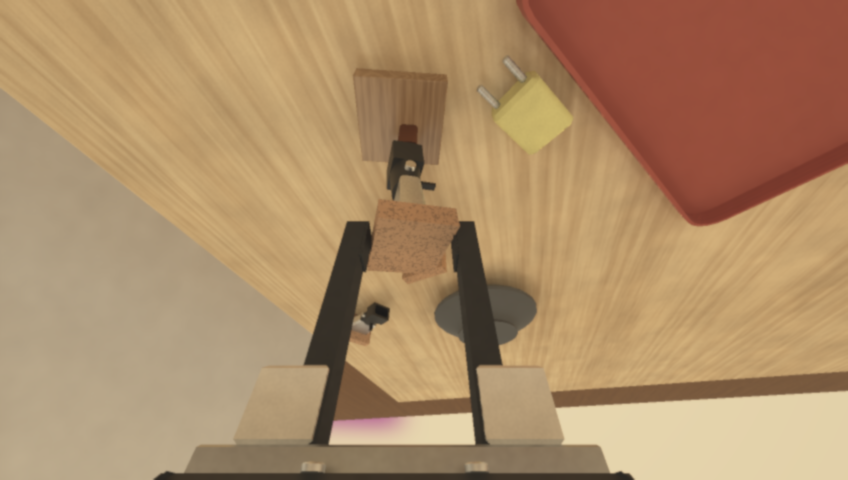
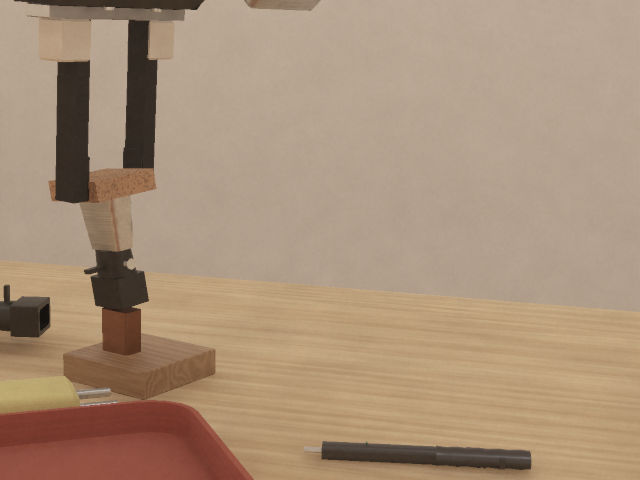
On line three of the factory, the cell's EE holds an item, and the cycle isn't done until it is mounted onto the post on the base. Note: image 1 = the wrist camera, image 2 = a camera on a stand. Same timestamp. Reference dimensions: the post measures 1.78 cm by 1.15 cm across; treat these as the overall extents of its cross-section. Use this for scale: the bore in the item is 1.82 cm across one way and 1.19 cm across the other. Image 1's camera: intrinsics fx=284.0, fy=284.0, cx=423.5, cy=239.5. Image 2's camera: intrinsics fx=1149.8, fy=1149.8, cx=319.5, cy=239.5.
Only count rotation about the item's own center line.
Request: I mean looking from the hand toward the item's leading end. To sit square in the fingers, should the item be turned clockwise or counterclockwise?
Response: Counterclockwise

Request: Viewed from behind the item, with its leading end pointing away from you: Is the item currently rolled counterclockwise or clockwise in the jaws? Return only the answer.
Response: Clockwise

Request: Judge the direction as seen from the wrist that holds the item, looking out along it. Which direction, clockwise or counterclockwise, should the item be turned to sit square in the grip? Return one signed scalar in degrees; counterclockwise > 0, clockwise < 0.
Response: +14.9
